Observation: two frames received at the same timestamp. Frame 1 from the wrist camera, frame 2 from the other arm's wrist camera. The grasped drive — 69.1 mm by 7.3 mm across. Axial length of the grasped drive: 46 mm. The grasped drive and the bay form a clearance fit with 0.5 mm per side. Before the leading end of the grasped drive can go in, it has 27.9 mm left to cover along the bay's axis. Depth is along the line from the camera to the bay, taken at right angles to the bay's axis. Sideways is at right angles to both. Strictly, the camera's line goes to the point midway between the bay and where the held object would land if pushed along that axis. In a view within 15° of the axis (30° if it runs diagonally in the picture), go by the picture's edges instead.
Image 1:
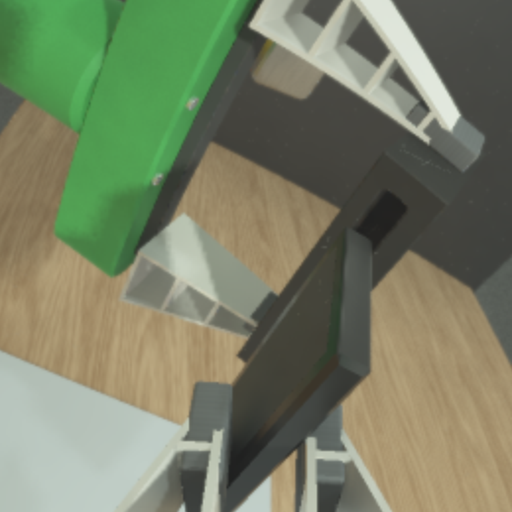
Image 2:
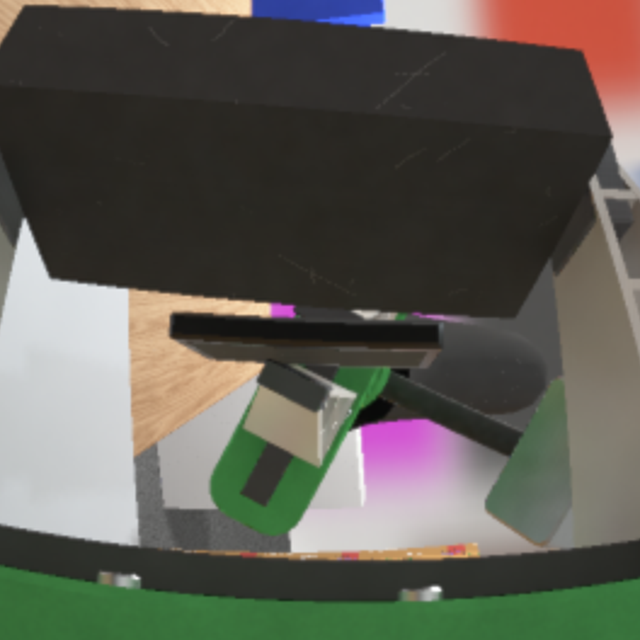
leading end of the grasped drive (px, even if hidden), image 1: (287, 327)
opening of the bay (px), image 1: (330, 279)
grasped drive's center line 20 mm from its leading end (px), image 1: (277, 379)
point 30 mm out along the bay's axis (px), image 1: (283, 331)
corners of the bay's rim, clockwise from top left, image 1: (383, 188), (408, 208), (288, 352), (269, 336)
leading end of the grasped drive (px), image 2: (303, 331)
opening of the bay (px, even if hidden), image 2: (310, 268)
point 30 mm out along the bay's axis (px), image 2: (302, 335)
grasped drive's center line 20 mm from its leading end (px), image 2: (310, 342)
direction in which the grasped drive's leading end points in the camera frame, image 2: [-0.08, -0.41, -0.91]
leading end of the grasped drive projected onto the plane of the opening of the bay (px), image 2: (310, 268)
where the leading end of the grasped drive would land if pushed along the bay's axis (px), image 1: (330, 279)
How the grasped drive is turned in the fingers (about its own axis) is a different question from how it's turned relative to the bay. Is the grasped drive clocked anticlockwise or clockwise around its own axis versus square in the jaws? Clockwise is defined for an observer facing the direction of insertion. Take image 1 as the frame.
clockwise
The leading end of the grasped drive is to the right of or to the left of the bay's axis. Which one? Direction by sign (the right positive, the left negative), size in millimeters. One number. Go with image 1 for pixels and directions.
0
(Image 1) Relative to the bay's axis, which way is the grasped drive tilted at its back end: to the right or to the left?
right
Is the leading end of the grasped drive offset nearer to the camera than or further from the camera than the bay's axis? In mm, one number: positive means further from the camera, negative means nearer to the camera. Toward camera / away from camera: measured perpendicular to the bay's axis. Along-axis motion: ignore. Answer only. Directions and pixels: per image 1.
0
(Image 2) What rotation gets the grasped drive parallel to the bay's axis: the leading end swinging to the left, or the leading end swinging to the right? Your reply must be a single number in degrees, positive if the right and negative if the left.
7
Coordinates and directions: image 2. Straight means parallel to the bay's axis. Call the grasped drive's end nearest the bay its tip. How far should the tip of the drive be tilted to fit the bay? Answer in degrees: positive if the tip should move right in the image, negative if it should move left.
+7°
